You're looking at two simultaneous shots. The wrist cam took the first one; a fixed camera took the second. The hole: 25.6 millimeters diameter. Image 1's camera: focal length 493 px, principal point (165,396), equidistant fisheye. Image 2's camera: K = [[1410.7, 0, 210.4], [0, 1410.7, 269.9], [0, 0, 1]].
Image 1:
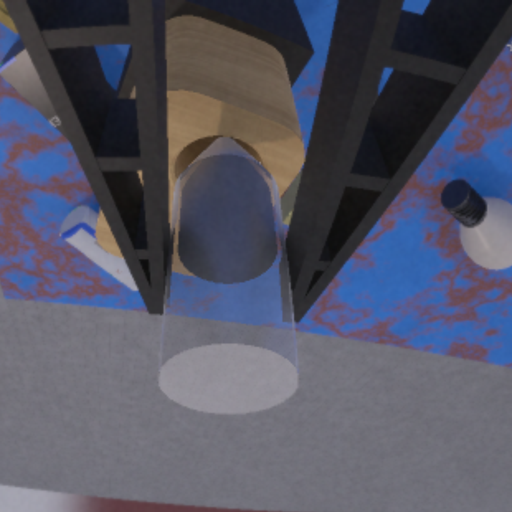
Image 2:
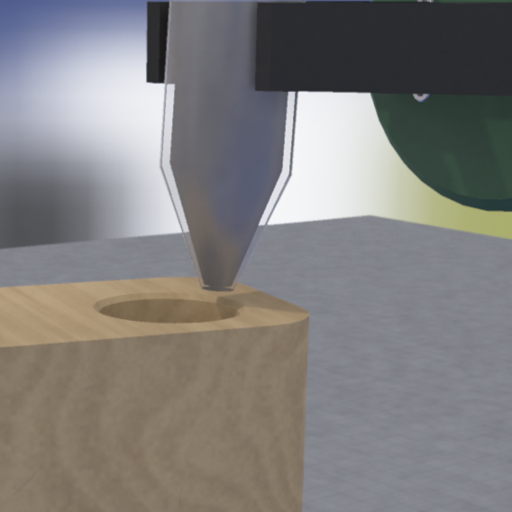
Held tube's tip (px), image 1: (224,146)
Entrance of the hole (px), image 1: (219,173)
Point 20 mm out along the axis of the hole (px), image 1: (219,222)
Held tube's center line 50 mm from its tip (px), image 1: (228,286)
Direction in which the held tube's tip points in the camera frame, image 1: [0.07, -0.89, 0.46]
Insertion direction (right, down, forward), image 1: [0.07, -0.91, 0.41]
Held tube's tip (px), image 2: (217,289)
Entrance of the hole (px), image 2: (169,307)
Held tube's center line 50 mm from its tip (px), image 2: (236,16)
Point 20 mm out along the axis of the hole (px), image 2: (171,197)
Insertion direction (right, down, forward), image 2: [-0.02, 0.98, 0.18]
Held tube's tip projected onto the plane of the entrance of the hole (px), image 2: (217,299)
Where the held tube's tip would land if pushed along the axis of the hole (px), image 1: (224,141)
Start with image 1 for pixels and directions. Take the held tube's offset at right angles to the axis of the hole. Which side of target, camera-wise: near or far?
Near.
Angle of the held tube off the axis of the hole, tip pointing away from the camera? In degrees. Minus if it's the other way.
3
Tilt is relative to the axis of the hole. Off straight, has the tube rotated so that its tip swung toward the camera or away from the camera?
Away from the camera
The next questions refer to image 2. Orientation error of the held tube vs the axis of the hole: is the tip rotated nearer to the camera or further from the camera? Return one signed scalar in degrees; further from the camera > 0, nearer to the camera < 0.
-2
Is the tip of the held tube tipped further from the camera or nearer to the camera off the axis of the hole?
Nearer
